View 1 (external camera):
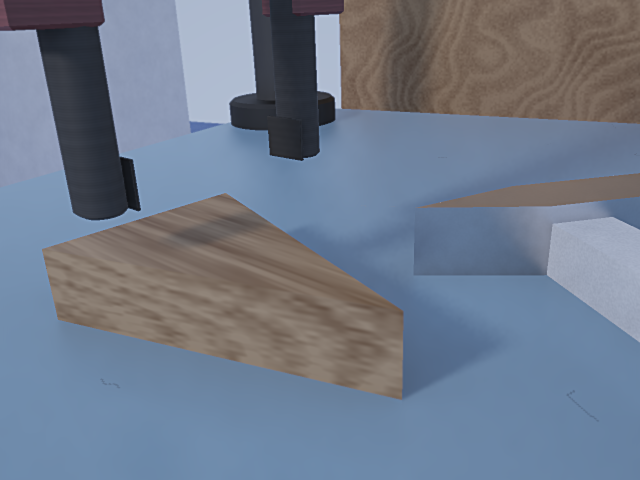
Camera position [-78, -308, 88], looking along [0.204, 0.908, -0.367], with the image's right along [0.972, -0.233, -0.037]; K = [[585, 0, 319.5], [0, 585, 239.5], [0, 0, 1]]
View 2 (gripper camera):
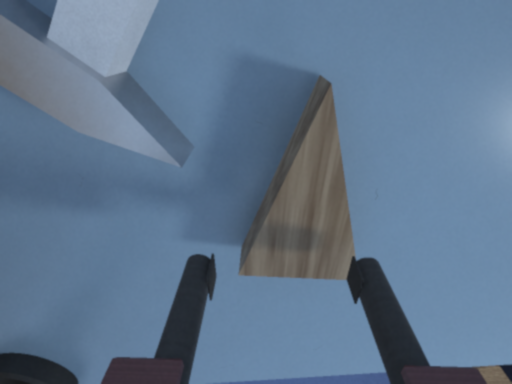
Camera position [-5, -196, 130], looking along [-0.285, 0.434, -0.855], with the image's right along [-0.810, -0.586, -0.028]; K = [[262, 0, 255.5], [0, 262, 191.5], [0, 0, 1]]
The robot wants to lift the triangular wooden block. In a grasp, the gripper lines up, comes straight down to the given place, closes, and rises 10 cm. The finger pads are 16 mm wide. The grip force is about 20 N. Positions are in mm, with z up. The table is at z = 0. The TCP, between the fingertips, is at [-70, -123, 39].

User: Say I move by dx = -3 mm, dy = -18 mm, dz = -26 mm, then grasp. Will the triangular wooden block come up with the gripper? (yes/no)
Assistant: yes

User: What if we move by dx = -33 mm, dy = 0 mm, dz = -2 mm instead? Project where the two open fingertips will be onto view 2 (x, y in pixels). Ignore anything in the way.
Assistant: [269, 288] and [392, 291]

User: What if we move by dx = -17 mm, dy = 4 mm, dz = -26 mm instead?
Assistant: [243, 248] and [352, 250]

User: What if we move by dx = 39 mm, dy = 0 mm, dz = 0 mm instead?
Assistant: [142, 227] and [287, 230]

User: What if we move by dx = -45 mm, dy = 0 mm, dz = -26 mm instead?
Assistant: [283, 264] and [389, 266]

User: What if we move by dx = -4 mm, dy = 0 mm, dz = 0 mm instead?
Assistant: [222, 268] and [355, 271]

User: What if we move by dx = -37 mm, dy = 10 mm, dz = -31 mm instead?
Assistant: [264, 261] and [365, 263]
